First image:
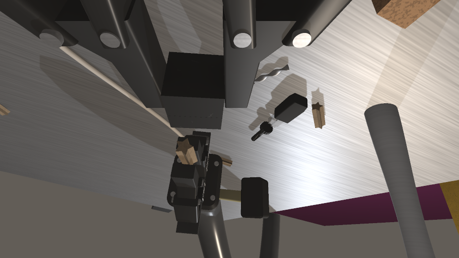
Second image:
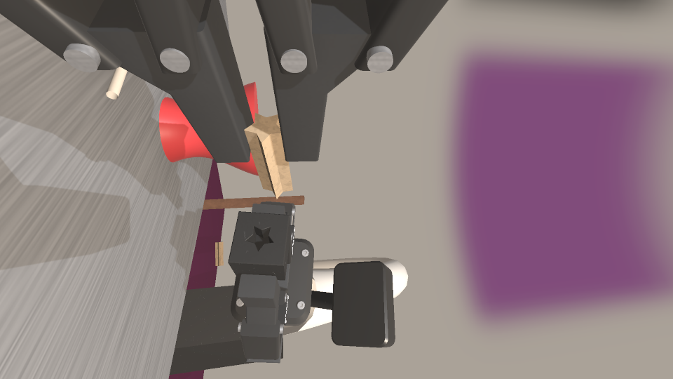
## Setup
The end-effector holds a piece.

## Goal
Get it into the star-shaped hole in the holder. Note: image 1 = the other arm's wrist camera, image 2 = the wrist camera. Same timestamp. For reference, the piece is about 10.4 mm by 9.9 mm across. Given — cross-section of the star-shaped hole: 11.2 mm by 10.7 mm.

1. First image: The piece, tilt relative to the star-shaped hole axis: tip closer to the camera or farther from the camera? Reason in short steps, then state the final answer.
Tip at [183, 146]
30 mm back along its center line: [189, 160]
If it were straight, that would be at [187, 163]
The difference has a component of 2.3 px farther from the camera
At about 1.35 px/mm, that's 2.3 / 1.35 = 1.7 mm
Its back end leans asin(1.7 / 30) = 3° that way, so its tip points closer to the camera
So: closer
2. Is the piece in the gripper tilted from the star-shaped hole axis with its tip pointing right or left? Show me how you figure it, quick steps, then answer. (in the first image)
Tip at [183, 146]
30 mm back along its center line: [189, 160]
If it were straight, that would be at [187, 163]
The difference has a component of 2.2 px right
At about 1.45 px/mm, that's 2.2 / 1.45 = 1.5 mm
Its back end leans asin(1.5 / 30) = 3° that way, so its tip points left
So: left
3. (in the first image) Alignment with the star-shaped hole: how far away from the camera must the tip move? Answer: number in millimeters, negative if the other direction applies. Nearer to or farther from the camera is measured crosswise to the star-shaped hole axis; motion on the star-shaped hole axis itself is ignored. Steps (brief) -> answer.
The first image: tip at [183, 146], star-shaped hole at [197, 108]
The second image: tip at [278, 185], star-shaped hole at [260, 237]
Let g be the gap along the axis, d the offset away from the first image's camera, and s the offset to the right in the first image
s ≈ -10.1 mm
In the first image it looks 21.2 mm out along the axis: 0.55 g - 0.83 d - 0.08 s = 21.2
In the second image it looks 15.6 mm out along the axis: 0.38 g + 0.52 d - 0.76 s = 15.6
Solving: g = 28.6 mm, d = -5.6 mm
So: 5.6
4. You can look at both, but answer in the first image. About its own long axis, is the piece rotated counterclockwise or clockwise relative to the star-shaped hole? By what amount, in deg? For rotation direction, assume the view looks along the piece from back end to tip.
0 degrees
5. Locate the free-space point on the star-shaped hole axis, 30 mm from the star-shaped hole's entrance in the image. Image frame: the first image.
[199, 135]
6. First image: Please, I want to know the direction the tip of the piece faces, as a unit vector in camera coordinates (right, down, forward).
[0.05, -0.42, -0.91]
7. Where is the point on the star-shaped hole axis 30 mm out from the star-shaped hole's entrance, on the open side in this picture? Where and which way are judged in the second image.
[251, 203]
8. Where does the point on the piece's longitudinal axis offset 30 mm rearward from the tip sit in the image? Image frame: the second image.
[265, 130]
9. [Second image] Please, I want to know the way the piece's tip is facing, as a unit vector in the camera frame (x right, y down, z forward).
[-0.05, 0.49, 0.87]
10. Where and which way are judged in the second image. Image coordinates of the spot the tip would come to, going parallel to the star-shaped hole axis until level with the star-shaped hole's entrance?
[281, 219]
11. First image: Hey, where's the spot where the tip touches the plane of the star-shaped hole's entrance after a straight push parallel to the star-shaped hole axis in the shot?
[177, 121]
